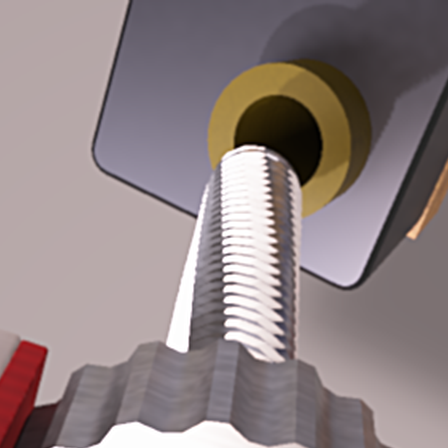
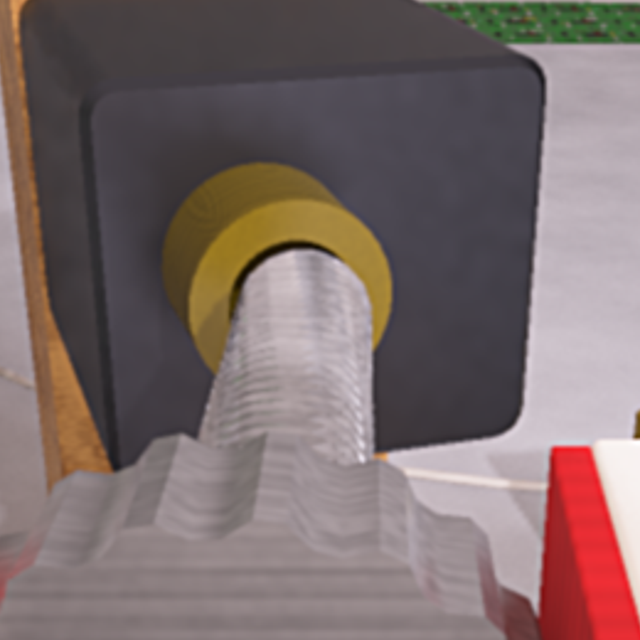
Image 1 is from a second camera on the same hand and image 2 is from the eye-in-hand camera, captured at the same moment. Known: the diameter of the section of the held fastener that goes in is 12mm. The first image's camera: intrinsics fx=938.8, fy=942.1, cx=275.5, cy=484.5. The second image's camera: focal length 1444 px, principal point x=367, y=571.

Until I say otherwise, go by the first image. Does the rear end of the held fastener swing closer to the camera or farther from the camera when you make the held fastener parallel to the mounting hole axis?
farther

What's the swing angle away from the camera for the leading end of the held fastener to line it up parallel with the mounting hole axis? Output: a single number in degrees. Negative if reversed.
-10

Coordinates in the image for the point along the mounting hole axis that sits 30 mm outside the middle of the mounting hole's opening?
x=194, y=178

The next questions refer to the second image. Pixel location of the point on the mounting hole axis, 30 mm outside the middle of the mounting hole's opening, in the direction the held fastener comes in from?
x=394, y=433

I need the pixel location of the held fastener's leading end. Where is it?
x=304, y=313

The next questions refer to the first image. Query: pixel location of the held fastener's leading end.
x=254, y=192

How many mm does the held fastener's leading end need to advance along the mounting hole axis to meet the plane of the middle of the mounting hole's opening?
12 mm

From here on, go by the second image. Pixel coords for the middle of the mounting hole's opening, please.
x=292, y=304

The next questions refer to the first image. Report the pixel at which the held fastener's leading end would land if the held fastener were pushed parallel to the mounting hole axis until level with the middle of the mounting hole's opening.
x=282, y=178

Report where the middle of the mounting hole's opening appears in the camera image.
x=277, y=145

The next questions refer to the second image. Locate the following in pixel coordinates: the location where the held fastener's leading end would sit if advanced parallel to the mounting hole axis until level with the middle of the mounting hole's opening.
x=269, y=269

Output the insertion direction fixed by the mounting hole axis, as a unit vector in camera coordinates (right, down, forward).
[-0.31, -0.49, 0.81]

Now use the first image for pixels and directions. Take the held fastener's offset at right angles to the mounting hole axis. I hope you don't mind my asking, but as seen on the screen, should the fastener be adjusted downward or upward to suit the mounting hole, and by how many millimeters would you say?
Upward, 4 mm

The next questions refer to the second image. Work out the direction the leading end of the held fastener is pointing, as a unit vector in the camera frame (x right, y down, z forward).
[0.00, -0.45, 0.89]

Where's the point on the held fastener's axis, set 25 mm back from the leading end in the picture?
x=290, y=414

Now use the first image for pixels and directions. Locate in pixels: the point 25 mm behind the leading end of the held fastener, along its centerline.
x=242, y=278

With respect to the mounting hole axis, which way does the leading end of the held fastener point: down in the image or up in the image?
up

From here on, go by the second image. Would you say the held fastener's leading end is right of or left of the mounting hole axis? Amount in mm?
2 mm left

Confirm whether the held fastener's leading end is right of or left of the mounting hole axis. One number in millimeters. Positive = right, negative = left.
-2
